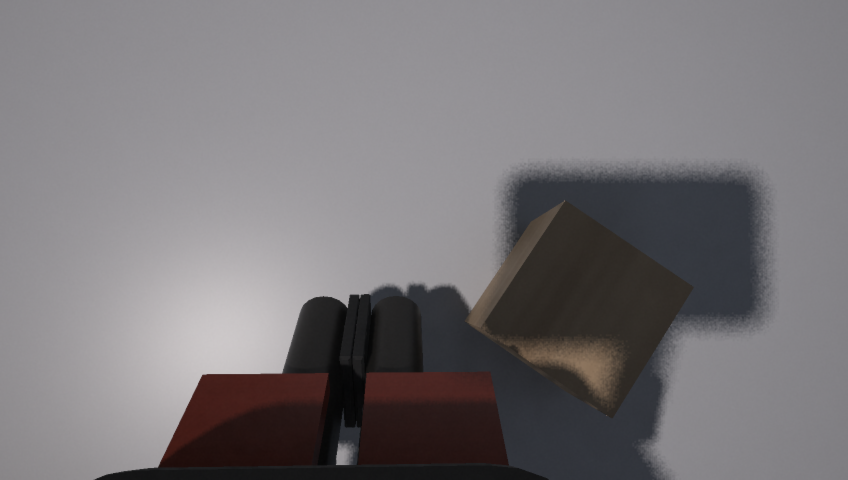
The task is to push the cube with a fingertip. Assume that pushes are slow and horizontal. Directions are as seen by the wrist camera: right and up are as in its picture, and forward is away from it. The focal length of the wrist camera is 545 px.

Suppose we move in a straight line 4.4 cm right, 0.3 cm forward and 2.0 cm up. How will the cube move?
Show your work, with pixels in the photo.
The push goes from [361, 326] to [555, 237].
In the photo, it goes mostly right.
The center of mass is at [565, 306]. Projected to the push's height, it's at [582, 307].
The push's line passes above the center of mass.
Pushing right, above the center of mass, turns it clockwise.
Answer: It slides, and turns clockwise by about 30° (seen from above).
